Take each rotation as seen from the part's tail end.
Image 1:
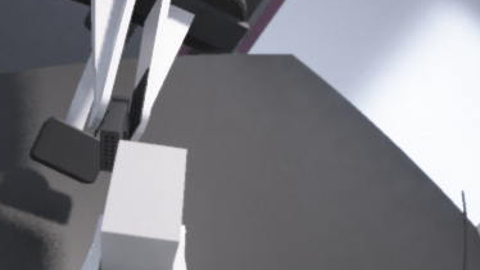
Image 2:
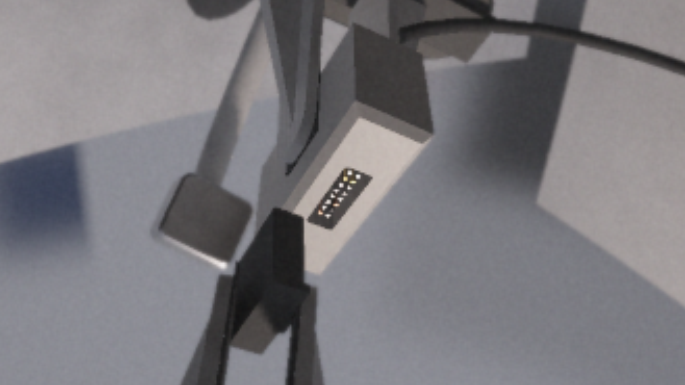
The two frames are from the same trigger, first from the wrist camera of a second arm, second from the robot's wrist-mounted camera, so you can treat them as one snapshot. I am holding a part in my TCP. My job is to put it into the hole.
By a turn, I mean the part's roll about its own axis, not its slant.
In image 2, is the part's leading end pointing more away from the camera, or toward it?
away
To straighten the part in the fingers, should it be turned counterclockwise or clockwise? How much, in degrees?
counterclockwise, 20°
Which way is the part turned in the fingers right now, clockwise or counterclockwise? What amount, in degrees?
clockwise, 20°
